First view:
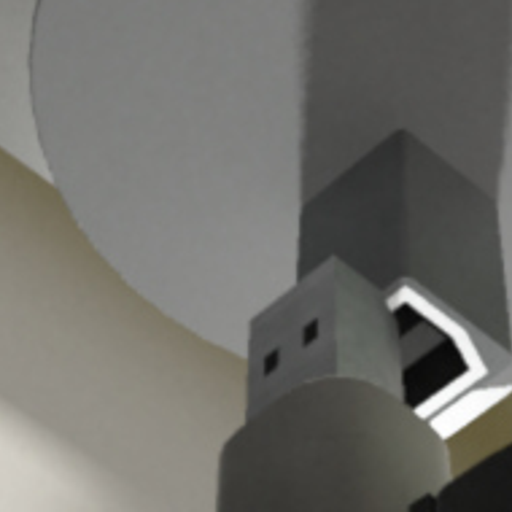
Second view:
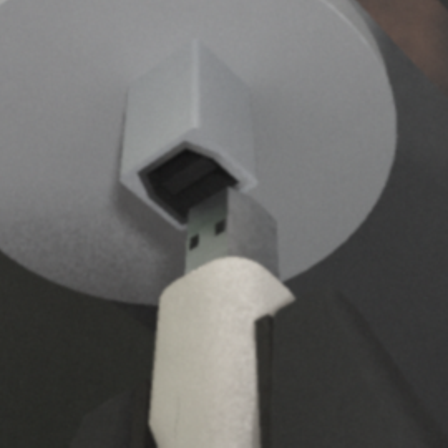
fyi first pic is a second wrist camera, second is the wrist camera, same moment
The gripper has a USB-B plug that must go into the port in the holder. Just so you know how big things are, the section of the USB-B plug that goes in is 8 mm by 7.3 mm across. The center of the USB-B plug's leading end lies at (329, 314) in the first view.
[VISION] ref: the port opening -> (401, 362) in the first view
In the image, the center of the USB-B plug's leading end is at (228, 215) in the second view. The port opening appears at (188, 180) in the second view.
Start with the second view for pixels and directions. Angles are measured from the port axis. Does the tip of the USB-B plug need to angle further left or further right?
Further left
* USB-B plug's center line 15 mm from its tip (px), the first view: (333, 493)
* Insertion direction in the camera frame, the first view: [0.02, -0.48, 0.88]
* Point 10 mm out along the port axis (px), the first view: (404, 477)

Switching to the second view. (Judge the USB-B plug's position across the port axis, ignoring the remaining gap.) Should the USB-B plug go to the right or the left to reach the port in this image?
The left

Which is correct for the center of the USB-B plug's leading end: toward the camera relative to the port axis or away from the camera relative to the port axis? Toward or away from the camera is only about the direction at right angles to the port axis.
Away
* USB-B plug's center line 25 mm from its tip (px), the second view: (226, 417)
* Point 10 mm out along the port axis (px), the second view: (188, 250)
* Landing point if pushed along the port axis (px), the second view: (228, 213)
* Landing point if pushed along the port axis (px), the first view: (329, 311)
